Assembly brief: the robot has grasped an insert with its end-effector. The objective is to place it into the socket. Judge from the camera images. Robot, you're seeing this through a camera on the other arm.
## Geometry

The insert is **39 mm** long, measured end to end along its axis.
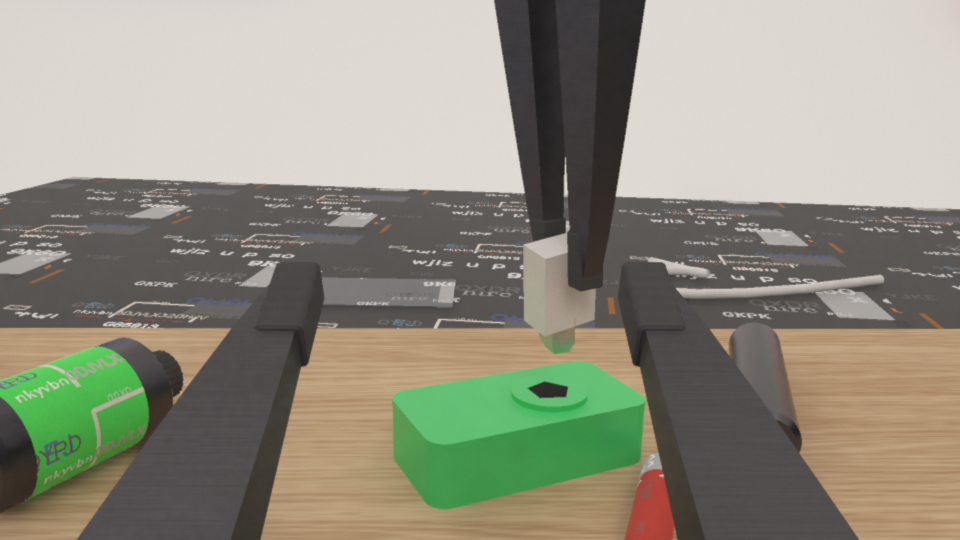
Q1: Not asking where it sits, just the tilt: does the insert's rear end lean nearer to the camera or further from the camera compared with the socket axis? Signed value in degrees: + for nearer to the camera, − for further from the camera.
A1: 11.2

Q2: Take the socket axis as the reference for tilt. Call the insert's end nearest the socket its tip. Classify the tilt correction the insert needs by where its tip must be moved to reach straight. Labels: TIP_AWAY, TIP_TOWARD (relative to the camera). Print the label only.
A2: TIP_TOWARD

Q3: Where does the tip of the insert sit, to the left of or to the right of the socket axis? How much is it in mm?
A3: right, 3 mm

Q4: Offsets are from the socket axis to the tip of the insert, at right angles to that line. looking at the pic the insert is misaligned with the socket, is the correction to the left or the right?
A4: to the left

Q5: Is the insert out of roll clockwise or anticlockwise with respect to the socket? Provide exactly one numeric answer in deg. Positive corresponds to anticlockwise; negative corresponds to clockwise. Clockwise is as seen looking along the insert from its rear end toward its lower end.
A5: 4.6
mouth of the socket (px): [549, 390]
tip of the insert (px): [558, 347]
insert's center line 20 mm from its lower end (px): [559, 296]
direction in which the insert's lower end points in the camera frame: [0.03, 0.90, 0.44]
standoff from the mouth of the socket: 16 mm
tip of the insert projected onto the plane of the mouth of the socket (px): [556, 390]
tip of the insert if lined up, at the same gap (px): [551, 346]
